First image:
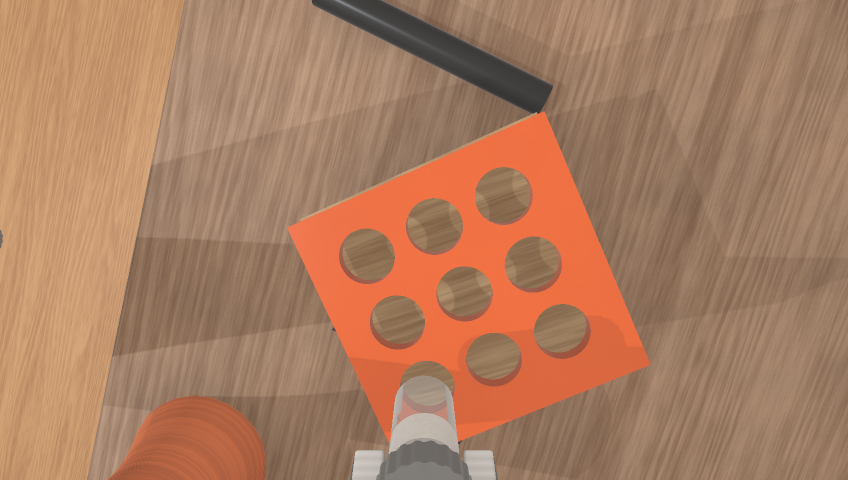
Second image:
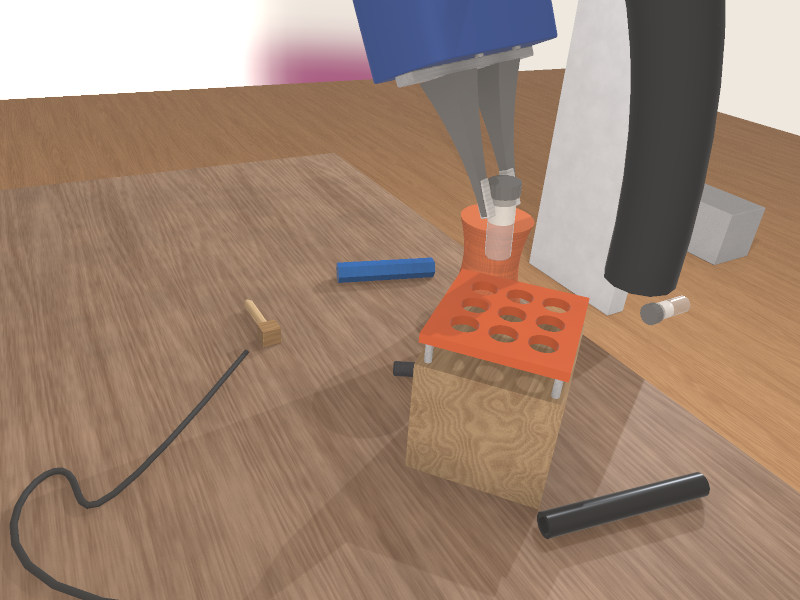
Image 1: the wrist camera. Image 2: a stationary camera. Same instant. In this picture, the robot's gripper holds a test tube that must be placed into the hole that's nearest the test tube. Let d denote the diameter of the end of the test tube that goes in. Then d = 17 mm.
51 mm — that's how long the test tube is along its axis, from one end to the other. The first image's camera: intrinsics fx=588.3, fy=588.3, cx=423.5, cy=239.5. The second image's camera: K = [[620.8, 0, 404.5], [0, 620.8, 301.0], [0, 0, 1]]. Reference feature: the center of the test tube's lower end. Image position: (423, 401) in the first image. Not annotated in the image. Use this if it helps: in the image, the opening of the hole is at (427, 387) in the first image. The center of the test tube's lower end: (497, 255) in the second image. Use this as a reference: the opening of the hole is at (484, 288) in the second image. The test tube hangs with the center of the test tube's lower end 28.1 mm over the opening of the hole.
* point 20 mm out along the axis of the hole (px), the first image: (424, 411)
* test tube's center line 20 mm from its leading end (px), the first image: (423, 435)
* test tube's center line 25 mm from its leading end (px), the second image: (500, 220)
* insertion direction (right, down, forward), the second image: [-0.06, 0.85, 0.52]
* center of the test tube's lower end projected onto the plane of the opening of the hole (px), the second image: (491, 292)
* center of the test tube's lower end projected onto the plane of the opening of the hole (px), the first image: (428, 368)

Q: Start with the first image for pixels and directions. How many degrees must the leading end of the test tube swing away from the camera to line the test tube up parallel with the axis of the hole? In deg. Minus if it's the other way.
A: 1

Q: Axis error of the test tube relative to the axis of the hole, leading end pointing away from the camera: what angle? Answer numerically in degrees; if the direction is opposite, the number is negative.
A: -1

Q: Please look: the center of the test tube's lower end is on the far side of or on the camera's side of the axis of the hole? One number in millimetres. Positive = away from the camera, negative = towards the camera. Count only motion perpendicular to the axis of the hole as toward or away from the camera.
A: -6.5

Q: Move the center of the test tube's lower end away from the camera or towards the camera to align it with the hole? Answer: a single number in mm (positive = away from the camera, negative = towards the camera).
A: 6.5

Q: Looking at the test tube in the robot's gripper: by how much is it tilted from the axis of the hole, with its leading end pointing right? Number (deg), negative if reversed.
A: -3

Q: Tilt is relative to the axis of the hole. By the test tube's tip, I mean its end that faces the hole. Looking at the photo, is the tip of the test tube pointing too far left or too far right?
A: It's pointing too far left.
